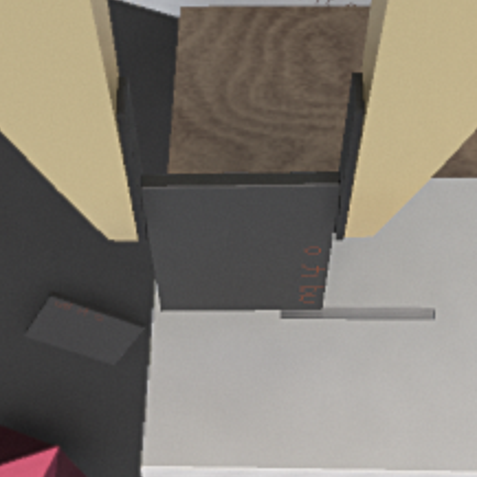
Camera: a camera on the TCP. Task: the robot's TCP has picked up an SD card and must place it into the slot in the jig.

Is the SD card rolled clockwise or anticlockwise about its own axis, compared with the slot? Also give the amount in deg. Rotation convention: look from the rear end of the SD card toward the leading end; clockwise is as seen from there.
anticlockwise, 1.4°
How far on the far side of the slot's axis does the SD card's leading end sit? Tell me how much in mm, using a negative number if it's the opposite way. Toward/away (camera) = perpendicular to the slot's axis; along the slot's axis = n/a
-7.0
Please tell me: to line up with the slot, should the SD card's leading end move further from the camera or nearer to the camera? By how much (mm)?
further, 7.0 mm
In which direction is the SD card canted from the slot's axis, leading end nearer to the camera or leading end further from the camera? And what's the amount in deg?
further, 9.6°
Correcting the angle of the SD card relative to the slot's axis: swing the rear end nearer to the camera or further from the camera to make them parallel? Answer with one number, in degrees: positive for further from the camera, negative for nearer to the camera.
9.6
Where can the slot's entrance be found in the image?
(357, 312)
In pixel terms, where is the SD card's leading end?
(241, 305)
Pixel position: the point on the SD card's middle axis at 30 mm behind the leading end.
(240, 188)
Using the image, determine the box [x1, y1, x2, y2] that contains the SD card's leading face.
[161, 297, 322, 312]
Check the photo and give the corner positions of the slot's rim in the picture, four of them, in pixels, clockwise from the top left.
(280, 305), (434, 307), (435, 320), (280, 318)
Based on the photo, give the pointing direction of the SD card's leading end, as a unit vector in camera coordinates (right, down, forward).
[0.04, 0.37, 0.93]
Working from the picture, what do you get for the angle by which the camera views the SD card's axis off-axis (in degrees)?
28.1°
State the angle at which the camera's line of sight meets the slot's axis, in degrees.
37.8°
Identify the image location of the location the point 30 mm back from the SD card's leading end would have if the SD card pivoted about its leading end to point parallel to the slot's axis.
(241, 156)
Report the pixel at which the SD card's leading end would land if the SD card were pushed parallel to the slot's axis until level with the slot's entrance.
(241, 340)
